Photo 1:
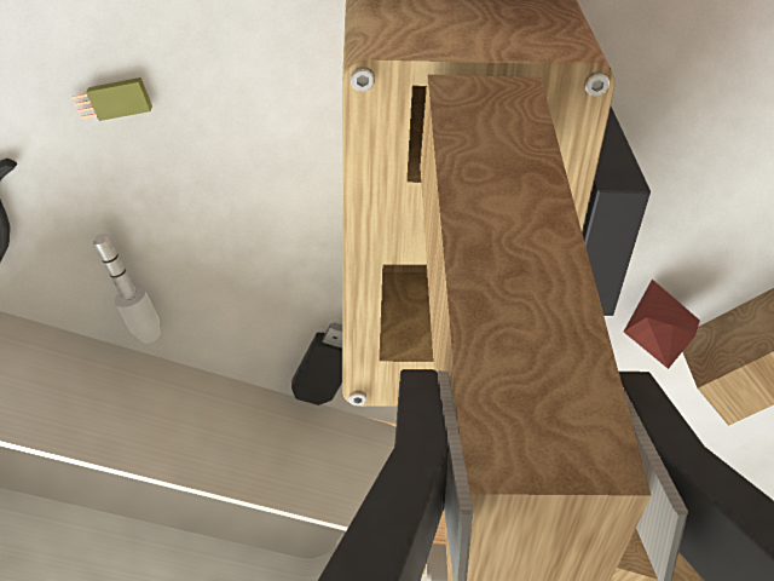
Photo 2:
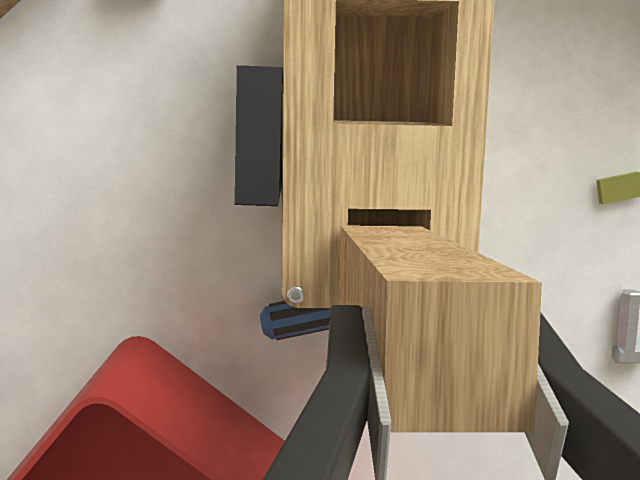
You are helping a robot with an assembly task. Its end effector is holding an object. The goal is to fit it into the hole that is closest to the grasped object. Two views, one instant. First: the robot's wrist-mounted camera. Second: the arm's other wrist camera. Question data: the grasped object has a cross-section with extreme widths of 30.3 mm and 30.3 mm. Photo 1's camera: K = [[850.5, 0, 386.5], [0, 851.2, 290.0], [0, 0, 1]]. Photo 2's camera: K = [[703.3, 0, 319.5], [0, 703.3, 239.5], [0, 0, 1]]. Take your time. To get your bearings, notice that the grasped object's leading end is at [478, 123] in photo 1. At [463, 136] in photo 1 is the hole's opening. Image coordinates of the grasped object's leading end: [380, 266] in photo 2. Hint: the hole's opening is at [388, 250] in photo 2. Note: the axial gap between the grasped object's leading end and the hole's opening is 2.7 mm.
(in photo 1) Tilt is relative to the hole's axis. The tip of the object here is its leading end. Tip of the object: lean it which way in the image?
Left
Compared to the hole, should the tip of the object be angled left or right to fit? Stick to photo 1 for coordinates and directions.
Left.
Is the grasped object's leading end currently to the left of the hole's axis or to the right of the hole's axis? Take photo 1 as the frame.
Right
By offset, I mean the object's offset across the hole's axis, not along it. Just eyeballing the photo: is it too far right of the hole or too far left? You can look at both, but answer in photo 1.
It's too far right.
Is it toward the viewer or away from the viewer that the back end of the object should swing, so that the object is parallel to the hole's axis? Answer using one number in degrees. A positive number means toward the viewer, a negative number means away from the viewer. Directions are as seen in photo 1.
5
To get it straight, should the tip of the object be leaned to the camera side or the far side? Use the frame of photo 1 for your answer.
Lean it 5° to the far side.
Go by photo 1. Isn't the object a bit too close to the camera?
Yes
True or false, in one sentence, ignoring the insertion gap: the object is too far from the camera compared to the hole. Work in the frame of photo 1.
False, it is not too far from the camera.
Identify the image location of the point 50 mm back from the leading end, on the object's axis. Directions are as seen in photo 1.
[496, 244]
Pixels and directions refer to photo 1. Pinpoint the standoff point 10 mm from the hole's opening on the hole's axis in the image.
[467, 155]
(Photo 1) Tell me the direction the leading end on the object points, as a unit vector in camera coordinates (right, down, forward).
[-0.01, -0.71, 0.70]
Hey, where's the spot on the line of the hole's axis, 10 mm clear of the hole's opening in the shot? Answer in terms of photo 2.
[391, 255]
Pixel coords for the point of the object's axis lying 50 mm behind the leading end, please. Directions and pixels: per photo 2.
[400, 289]
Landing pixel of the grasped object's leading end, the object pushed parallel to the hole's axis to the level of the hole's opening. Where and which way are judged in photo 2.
[379, 264]
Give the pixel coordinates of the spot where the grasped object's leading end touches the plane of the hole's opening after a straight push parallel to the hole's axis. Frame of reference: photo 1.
[477, 119]
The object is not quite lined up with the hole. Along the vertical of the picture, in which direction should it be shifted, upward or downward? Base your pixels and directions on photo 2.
Upward
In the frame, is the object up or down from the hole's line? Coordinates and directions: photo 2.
It's down from the line in the frame.
